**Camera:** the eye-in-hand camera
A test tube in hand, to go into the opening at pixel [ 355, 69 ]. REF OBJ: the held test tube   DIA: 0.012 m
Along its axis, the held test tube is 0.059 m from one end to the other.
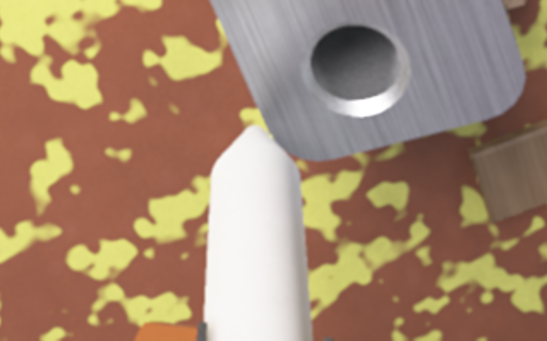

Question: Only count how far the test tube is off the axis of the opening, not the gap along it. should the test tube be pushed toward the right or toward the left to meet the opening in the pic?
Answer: toward the right
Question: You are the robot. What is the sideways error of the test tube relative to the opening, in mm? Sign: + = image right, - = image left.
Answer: -14 mm
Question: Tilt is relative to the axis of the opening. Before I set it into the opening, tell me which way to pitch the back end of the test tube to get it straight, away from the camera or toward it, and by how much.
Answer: Away from the camera by 2°
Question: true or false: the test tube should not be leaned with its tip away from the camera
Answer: true
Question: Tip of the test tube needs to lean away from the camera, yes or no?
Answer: No
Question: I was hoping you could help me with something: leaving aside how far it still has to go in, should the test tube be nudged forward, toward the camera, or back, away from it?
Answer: forward
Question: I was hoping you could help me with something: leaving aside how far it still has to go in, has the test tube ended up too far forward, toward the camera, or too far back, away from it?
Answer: back
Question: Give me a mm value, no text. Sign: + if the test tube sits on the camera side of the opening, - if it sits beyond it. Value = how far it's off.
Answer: -11
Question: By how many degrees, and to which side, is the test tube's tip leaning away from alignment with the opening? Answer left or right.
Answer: 4 degrees, left
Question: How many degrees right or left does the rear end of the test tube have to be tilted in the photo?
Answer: 4° left.
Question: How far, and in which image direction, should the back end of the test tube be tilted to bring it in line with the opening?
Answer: 4° to the left
